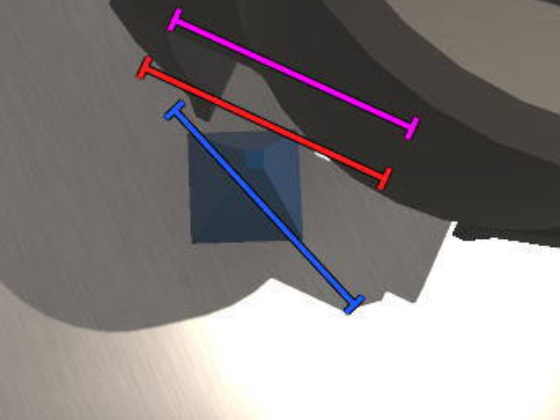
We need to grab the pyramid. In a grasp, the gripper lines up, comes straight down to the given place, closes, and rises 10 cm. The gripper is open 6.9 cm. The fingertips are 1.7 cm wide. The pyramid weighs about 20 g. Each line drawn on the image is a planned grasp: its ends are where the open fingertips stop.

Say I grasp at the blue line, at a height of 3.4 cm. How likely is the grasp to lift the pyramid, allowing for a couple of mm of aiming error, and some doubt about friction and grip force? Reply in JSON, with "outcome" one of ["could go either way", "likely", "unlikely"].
{"outcome": "likely"}
